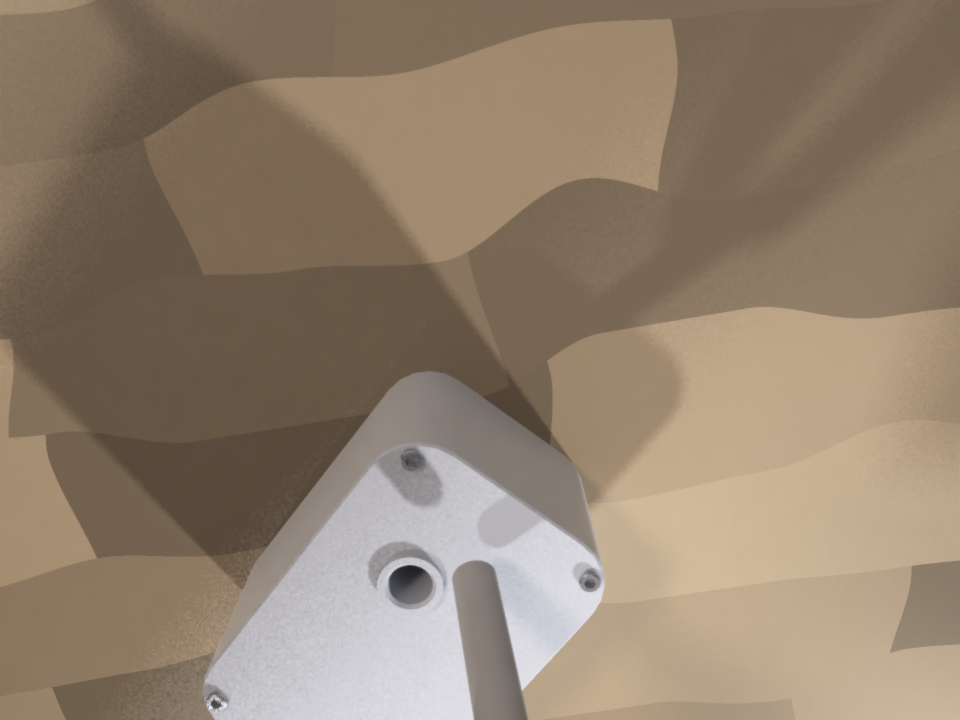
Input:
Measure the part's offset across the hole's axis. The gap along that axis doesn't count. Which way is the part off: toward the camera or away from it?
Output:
Toward the camera, 7 mm.

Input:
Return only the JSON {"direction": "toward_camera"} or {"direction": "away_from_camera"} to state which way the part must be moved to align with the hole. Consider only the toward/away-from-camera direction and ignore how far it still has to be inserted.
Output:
{"direction": "away_from_camera"}

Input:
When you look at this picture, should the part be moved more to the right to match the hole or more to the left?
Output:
left

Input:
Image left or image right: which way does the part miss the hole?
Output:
Image right

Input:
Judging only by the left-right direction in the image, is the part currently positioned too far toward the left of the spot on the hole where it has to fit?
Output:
No

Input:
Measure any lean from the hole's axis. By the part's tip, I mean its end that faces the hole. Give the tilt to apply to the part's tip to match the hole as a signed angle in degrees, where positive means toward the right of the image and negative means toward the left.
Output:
+8°

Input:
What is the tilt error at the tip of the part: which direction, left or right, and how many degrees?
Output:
Left, 8°

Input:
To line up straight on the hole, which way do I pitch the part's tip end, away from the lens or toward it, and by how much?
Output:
Away from the lens, 9°

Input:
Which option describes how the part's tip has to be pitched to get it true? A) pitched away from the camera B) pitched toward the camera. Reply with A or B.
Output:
A

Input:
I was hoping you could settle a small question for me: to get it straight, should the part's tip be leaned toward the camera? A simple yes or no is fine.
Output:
No
